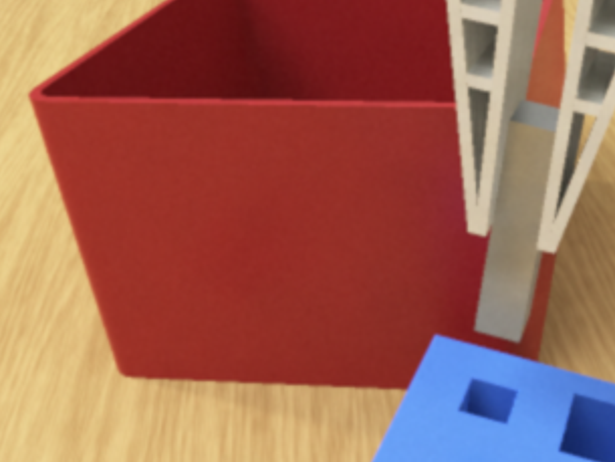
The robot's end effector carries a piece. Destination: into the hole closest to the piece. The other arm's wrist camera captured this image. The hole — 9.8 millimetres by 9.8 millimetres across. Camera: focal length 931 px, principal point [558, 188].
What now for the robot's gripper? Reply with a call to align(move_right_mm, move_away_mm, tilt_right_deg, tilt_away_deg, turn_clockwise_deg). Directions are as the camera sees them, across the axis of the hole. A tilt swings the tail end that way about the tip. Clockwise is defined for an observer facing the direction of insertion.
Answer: align(0.2, 0.1, 0, 0, 0)
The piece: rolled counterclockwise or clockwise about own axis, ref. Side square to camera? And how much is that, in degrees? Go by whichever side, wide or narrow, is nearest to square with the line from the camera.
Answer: clockwise, 7.6°
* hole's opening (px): [489, 399]
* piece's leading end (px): [502, 322]
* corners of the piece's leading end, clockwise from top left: [486, 303], [529, 314], [519, 342], [474, 330]
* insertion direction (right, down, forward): [-0.17, 0.84, 0.51]
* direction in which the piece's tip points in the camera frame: [-0.17, 0.84, 0.51]
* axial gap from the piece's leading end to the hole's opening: 20 mm
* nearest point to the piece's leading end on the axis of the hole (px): [503, 322]
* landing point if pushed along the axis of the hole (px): [488, 399]
